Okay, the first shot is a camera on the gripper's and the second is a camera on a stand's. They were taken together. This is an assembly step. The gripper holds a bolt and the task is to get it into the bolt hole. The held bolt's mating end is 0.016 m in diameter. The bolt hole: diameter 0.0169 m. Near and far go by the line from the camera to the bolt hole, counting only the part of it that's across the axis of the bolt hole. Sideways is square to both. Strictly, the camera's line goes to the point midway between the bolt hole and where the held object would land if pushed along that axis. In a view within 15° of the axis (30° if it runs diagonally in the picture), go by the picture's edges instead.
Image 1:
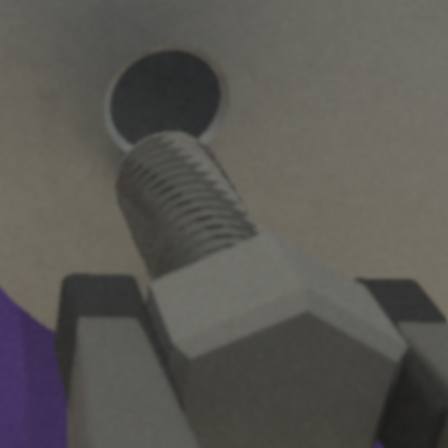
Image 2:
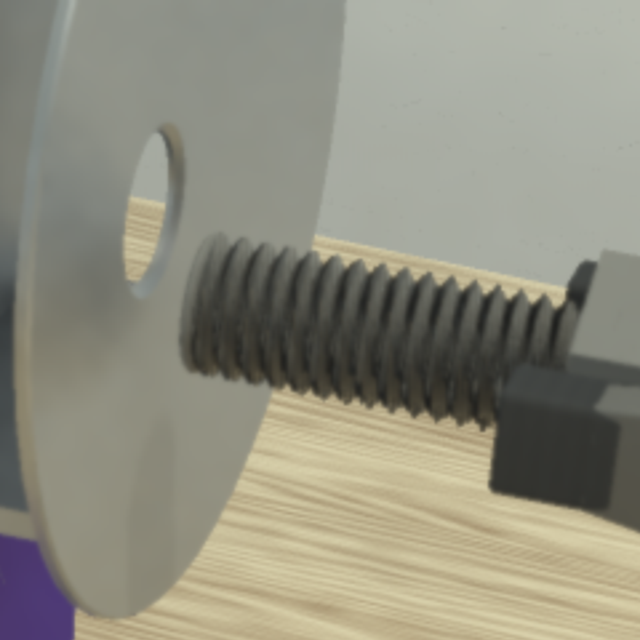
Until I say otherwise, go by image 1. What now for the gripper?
Tilt the bolt's back end 2.2 degrees to the near side, pivoting on its tip. Move the bolt 4.8 mm right and 8.2 mm to the near side. Then push it straight in.
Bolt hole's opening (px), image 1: (166, 104)
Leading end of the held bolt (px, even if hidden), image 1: (164, 176)
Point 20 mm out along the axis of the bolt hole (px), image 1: (193, 158)
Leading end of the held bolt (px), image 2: (199, 302)
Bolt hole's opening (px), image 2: (155, 210)
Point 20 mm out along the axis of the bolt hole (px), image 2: (333, 242)
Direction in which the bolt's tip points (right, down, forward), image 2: [-0.97, -0.20, 0.15]
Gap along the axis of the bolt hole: 5.6 mm
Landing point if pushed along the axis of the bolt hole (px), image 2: (150, 293)
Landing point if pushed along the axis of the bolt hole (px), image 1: (158, 161)
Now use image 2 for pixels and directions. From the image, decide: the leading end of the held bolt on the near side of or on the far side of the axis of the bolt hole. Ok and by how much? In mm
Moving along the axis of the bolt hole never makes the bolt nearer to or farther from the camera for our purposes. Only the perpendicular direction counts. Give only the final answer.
3.5 mm to the far side
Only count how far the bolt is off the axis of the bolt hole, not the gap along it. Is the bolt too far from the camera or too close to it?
Too far from the camera, by 3.5 mm.
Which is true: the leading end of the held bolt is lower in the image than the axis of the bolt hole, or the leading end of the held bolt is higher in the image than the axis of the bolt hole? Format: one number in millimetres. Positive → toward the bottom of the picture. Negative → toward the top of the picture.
8.8
